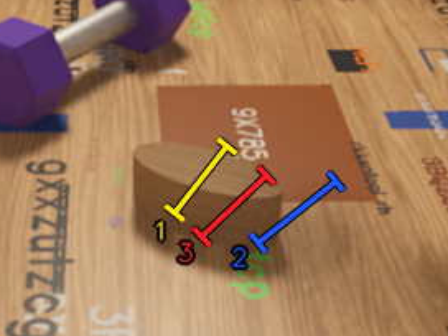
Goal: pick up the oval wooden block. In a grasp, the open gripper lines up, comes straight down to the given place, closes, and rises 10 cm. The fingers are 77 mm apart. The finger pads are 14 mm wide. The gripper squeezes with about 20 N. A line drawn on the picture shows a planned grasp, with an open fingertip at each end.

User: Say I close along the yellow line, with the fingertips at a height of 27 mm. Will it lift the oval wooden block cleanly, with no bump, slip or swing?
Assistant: Yes
